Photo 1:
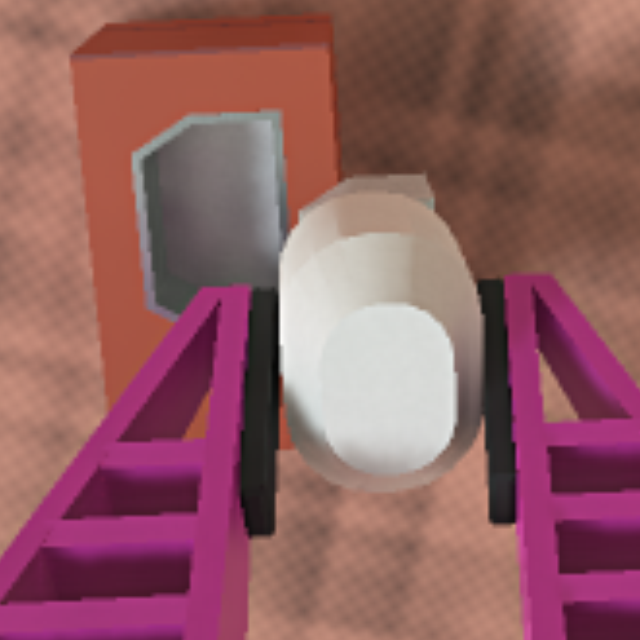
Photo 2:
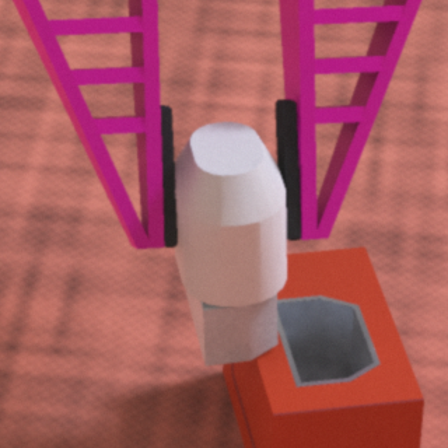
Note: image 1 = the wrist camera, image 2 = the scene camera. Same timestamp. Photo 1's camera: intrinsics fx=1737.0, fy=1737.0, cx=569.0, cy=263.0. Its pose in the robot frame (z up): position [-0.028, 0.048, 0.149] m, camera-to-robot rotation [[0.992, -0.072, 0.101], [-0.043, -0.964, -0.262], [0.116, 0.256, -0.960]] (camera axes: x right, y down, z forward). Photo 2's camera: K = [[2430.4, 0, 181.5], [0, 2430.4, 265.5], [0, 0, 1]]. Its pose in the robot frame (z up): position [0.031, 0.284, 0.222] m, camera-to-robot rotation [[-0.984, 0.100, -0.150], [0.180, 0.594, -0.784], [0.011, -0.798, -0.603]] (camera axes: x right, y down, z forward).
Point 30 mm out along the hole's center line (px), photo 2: (335, 172)

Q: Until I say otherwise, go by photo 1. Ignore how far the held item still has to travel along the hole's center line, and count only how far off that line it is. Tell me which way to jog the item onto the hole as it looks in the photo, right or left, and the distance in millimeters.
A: Left, 13.3 millimeters

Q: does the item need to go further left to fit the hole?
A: yes
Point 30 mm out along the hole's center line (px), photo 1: (181, 326)
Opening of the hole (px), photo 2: (325, 338)
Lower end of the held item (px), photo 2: (232, 323)
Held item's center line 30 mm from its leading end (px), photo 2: (227, 158)
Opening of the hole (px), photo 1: (214, 228)
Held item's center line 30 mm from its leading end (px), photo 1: (387, 383)
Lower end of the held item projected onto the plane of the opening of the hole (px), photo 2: (232, 325)
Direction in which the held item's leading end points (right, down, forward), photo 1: [-0.16, -0.25, 0.95]

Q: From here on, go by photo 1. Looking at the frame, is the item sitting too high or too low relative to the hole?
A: Too low

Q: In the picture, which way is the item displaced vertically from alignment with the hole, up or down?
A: Down
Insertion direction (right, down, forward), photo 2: [-0.01, 0.80, 0.60]
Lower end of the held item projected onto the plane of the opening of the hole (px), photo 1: (366, 276)

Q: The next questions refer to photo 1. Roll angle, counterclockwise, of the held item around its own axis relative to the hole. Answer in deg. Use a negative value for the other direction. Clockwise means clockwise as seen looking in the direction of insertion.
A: -0.5
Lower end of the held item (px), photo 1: (366, 277)
